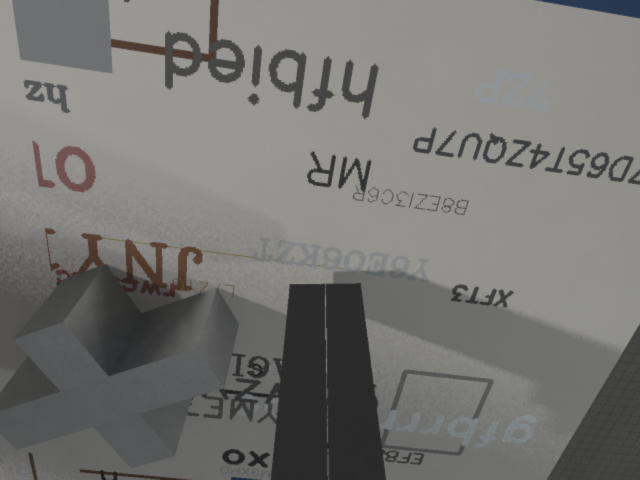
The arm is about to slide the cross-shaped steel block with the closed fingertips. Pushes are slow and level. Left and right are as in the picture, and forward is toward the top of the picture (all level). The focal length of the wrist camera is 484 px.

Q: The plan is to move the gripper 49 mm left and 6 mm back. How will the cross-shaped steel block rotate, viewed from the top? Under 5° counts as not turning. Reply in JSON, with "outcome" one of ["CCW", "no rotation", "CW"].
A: {"outcome": "CCW"}

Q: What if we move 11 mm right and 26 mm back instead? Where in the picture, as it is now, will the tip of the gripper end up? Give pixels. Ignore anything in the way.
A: [357, 364]

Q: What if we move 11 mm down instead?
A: [325, 278]

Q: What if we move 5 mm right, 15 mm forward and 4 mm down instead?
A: [341, 249]
